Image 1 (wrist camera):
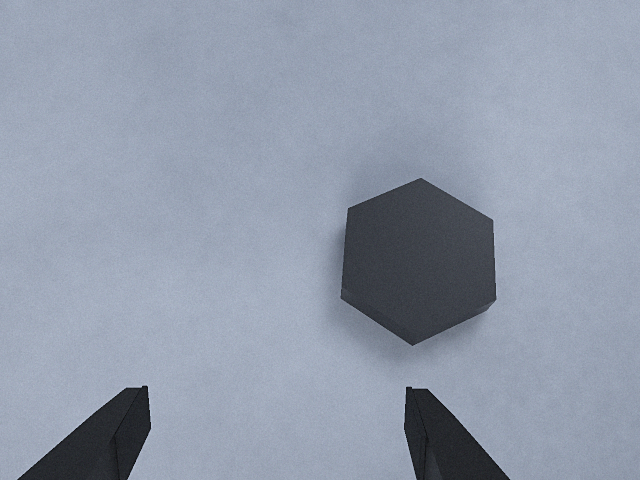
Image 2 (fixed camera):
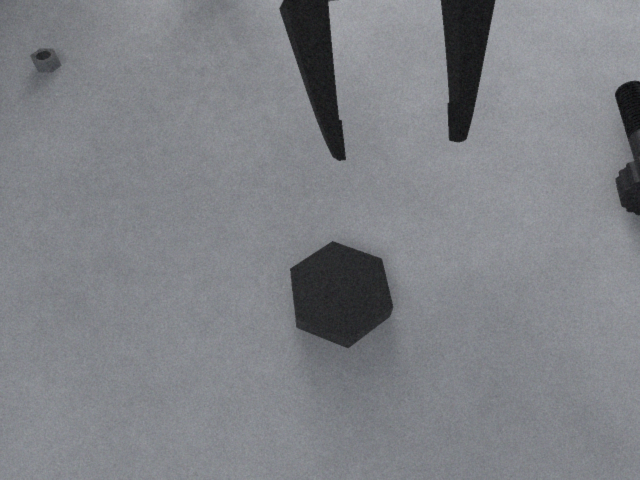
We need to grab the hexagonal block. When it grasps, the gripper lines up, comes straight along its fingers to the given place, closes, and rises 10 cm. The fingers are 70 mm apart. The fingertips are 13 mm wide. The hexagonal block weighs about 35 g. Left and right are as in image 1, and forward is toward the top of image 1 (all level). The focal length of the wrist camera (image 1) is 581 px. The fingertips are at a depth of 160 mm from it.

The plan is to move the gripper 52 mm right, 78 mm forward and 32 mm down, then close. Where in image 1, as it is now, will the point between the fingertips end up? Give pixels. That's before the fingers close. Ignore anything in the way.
(424, 208)

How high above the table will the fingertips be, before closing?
23 mm

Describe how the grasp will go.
The fingers miss it, and close on air.
